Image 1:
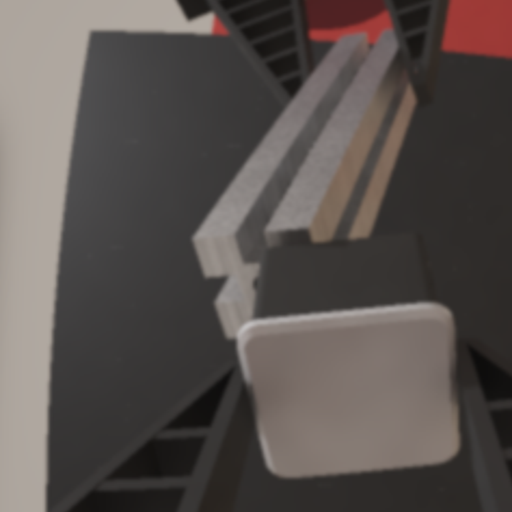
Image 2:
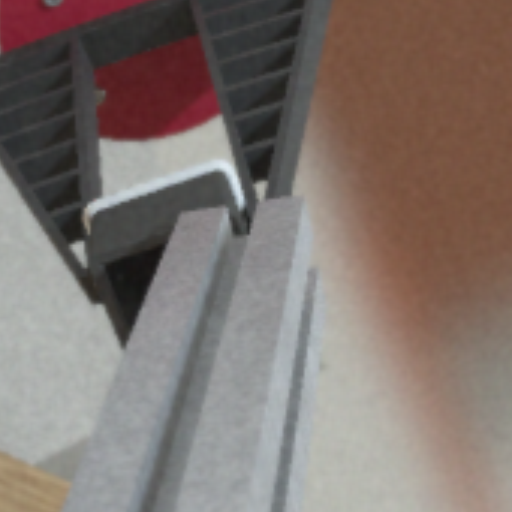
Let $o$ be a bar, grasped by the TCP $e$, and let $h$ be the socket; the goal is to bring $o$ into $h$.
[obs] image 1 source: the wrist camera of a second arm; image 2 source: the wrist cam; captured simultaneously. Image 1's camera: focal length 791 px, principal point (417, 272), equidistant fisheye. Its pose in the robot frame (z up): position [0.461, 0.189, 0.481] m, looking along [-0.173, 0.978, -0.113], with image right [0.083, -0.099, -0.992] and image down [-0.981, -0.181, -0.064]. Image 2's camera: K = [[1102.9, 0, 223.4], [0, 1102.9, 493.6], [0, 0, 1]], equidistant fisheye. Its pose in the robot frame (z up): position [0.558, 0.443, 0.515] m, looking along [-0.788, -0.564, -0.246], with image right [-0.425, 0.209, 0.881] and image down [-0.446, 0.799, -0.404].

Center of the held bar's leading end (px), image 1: (265, 286)
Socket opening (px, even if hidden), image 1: (350, 307)
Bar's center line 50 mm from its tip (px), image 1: (329, 159)
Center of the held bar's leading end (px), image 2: (254, 259)
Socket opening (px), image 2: (183, 300)
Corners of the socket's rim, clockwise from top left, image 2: (103, 266), (222, 226), (260, 333), (146, 370)
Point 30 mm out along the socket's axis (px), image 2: (191, 388)
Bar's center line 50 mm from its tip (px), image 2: (210, 438)
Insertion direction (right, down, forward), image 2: [-0.07, -0.57, 0.82]
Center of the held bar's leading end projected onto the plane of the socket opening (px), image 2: (253, 253)
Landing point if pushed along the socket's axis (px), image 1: (264, 294)
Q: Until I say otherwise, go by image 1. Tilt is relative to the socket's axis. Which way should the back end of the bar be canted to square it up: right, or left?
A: It should be canted left.
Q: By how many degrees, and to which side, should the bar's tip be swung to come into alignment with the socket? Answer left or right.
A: 12 degrees, right
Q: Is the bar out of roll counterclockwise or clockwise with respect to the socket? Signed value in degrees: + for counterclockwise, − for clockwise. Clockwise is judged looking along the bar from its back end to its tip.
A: -6
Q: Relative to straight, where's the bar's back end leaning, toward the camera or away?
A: It's leaning toward the camera.
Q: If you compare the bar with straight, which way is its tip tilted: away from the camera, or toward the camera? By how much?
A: Away from the camera, 2 degrees
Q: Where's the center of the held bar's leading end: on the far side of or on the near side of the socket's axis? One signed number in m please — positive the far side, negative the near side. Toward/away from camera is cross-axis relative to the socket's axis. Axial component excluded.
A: -0.0017
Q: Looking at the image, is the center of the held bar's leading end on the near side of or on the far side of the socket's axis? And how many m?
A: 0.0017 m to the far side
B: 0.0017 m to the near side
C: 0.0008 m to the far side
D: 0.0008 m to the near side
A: B
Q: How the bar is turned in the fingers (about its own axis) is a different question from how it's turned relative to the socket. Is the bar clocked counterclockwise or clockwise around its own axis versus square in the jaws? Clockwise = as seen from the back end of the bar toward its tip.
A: Counterclockwise
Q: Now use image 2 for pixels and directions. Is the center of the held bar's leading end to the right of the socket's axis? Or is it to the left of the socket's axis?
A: Right
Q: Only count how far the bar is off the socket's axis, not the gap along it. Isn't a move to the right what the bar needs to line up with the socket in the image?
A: No
